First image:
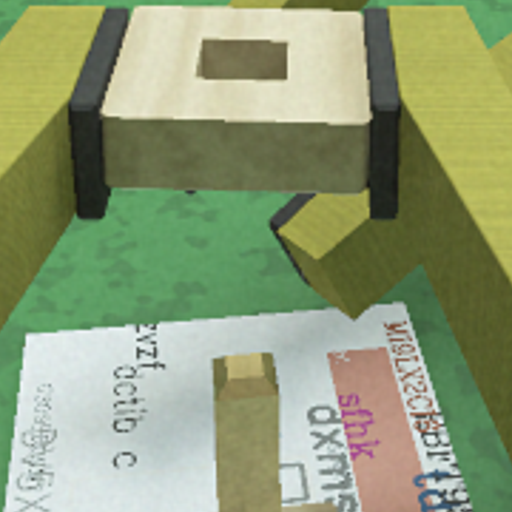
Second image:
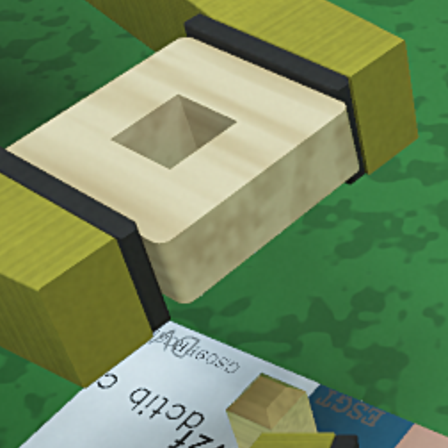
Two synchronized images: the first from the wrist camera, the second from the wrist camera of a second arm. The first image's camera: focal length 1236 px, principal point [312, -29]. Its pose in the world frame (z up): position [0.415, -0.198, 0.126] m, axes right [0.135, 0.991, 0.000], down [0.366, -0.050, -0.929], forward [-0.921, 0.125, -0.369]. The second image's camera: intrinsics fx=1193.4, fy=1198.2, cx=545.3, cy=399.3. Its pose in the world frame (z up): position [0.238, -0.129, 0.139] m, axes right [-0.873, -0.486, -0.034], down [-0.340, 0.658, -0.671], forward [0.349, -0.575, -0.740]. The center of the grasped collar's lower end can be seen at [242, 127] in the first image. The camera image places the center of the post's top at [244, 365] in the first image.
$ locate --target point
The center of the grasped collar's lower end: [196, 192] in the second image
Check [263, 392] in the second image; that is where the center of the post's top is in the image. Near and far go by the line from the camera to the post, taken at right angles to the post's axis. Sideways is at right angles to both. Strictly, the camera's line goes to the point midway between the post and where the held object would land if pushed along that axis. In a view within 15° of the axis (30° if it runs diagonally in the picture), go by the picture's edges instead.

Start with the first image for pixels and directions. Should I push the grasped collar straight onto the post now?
Not yet. Roll the grasped collar 8° counterclockwise, as seen from its tail end. Then push it straight on.
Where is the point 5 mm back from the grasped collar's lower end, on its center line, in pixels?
[242, 79]
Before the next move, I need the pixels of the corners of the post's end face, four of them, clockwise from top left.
[225, 355], [260, 352], [264, 375], [228, 379]
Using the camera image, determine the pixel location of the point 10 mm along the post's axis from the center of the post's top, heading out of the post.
[242, 283]
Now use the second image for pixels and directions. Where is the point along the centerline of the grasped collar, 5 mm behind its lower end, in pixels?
[180, 149]
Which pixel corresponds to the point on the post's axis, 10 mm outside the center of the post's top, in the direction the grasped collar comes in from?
[243, 327]
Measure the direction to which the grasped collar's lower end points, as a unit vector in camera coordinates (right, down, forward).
[0.07, 0.66, 0.75]
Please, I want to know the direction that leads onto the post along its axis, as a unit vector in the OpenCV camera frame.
[0.03, 0.67, 0.74]
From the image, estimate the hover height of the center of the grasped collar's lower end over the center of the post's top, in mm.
28 mm
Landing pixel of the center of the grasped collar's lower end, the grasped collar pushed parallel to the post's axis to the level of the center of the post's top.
[259, 392]
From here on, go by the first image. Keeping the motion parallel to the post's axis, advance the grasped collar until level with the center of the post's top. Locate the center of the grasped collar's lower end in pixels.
[247, 368]
